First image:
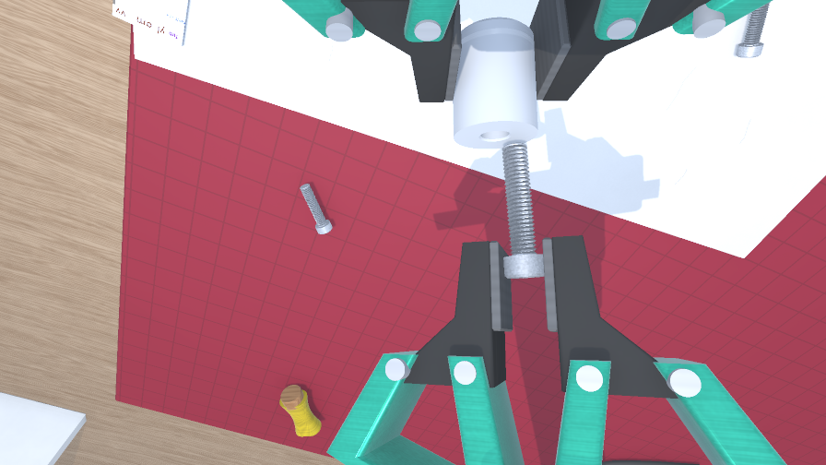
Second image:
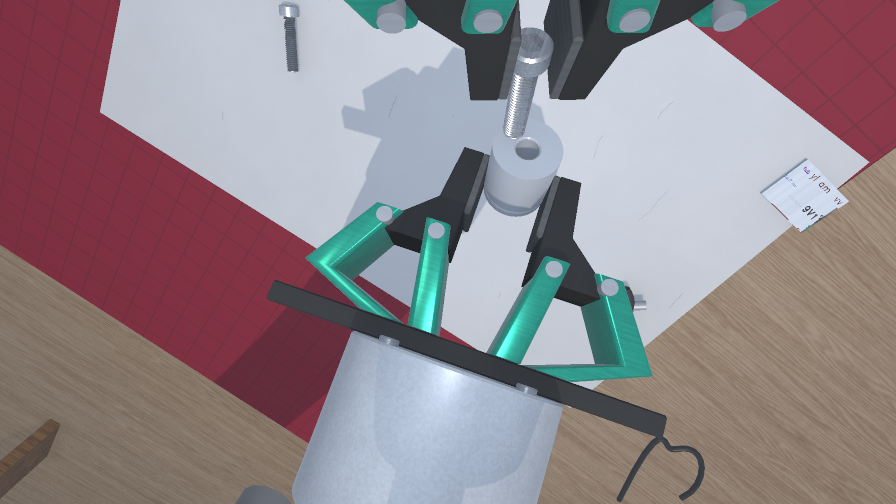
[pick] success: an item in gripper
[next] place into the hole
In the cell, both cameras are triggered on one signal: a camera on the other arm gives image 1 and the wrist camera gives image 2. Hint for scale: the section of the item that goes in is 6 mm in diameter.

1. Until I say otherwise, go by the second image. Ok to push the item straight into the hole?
Not yet. Tilt the item's back end 2° to the right and 3° further from the camera, pivoting on its leading end. Shift the item 5.1 mm to the right and 3.2 mm nearer to the camera. Then push it straight in.
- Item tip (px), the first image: (514, 146)
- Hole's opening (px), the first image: (495, 136)
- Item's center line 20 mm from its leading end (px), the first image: (521, 229)
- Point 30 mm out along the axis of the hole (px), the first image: (499, 266)
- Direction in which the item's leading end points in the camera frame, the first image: [-0.05, -0.99, 0.16]
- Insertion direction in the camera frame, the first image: [-0.01, -0.99, 0.11]
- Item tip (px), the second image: (513, 130)
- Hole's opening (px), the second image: (527, 148)
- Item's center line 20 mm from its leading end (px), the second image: (524, 79)
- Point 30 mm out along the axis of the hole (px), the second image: (555, 66)
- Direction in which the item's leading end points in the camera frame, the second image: [0.02, 0.32, 0.95]
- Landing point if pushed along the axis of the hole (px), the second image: (512, 133)
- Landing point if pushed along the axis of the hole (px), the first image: (514, 140)
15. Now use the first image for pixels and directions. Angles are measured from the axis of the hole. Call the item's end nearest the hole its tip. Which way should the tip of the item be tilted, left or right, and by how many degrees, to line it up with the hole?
Right, 3 degrees
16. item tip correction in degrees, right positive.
3
